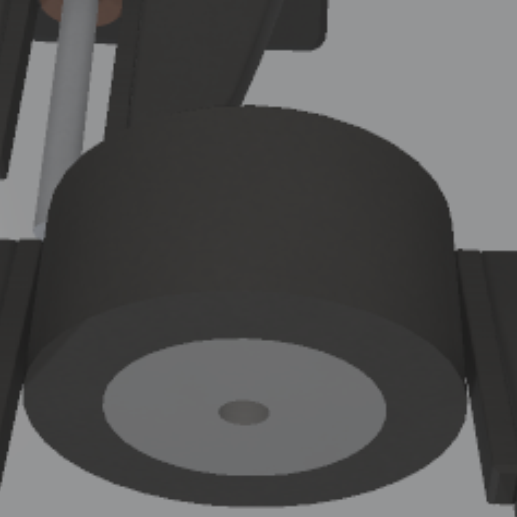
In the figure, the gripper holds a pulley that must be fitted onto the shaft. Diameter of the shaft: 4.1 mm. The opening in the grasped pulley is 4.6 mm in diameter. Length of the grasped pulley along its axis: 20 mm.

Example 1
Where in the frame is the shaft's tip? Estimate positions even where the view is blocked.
(53, 232)
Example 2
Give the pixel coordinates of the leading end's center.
(249, 232)
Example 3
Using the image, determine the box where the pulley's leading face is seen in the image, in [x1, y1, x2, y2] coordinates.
[48, 99, 451, 337]
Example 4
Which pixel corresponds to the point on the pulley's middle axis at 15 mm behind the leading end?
(245, 365)
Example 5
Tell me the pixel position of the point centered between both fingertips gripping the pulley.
(248, 259)
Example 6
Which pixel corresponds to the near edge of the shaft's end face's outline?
(52, 222)
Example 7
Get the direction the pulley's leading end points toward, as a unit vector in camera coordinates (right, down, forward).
[0.03, -0.78, 0.62]
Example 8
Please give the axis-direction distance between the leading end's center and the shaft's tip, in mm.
3 mm
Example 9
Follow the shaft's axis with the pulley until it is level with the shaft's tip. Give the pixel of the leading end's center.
(250, 203)
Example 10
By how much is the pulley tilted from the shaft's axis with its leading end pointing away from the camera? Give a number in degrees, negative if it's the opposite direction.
+3
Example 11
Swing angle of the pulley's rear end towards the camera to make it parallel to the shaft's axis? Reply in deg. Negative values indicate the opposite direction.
-3
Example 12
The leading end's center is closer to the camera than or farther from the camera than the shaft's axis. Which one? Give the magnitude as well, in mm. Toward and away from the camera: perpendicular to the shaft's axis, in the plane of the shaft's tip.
Closer, 8 mm
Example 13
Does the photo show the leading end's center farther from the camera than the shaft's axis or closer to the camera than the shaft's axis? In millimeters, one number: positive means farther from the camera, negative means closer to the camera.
-8
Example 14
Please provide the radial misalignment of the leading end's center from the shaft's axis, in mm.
21 mm
